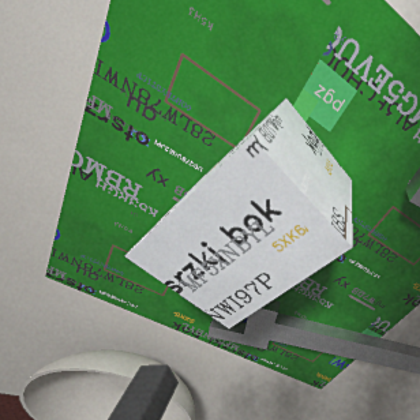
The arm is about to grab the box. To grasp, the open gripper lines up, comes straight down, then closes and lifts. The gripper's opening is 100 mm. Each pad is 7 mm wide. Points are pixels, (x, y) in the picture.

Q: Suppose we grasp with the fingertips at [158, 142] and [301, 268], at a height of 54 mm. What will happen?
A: It's held firmly, and lifts cleanly.
